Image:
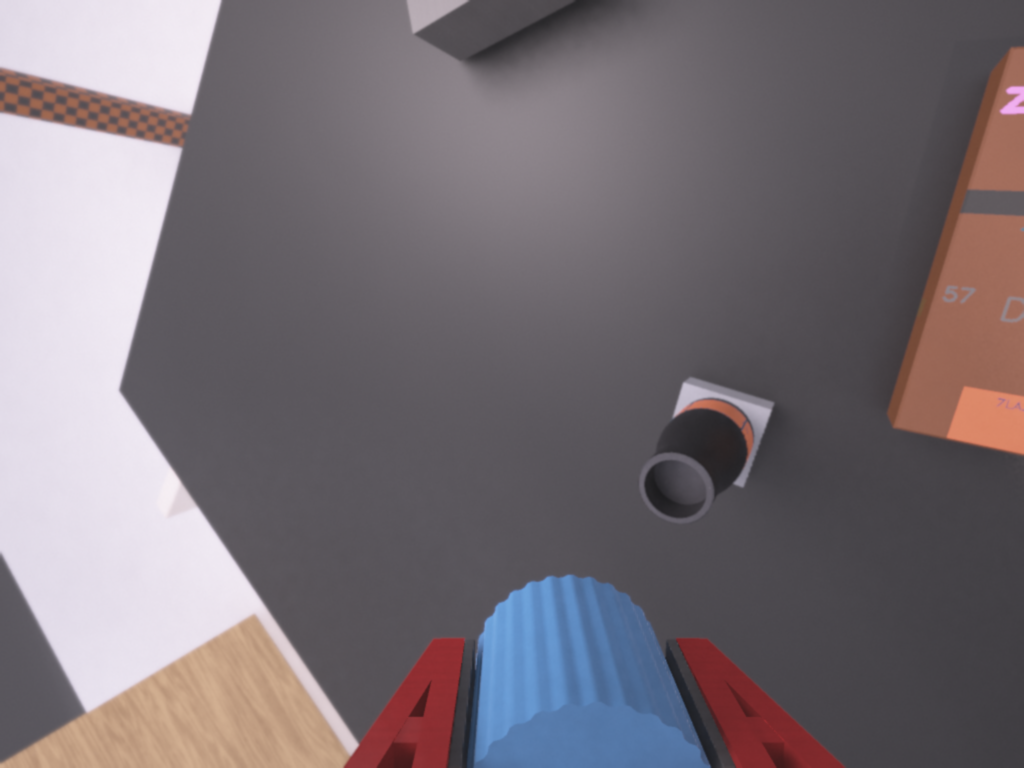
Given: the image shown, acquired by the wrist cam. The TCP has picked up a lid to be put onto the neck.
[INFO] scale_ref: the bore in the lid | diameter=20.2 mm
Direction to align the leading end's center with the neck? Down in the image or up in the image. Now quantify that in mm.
down, 2 mm

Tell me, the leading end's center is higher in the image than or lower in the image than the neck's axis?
higher

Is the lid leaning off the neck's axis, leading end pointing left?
yes

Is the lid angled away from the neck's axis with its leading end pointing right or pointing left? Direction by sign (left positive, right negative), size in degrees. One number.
31

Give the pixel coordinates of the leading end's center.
(566, 657)

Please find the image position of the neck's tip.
(674, 489)

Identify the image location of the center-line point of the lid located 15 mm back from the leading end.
(580, 751)

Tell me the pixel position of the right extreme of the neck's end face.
(713, 497)

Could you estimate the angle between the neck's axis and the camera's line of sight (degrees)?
25°

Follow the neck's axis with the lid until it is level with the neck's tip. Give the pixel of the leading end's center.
(683, 484)

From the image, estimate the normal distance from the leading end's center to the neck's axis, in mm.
3 mm
